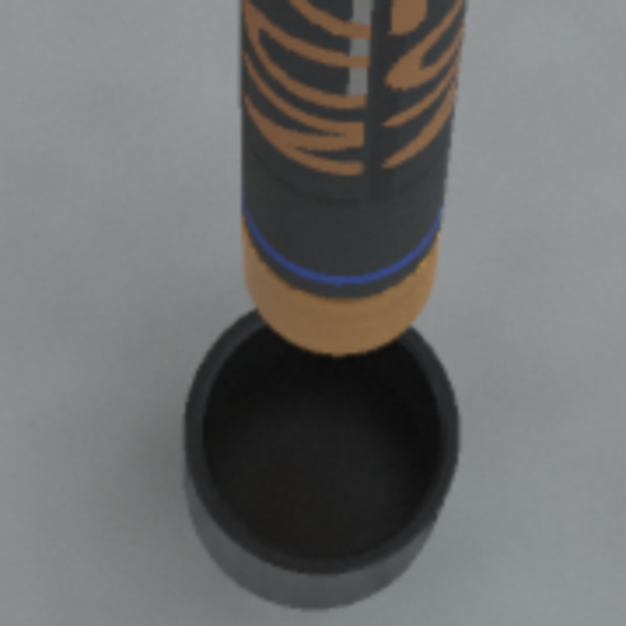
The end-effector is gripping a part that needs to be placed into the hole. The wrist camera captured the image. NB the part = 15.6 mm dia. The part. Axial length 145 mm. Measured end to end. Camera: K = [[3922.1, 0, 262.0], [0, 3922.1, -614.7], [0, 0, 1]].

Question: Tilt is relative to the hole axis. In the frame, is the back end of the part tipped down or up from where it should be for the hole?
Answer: up
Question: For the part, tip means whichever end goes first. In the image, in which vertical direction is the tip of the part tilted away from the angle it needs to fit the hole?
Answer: Down
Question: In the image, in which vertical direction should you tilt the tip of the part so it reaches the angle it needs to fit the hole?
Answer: Up
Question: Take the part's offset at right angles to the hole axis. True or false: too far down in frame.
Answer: False
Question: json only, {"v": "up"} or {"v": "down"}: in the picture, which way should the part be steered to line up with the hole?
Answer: {"v": "down"}
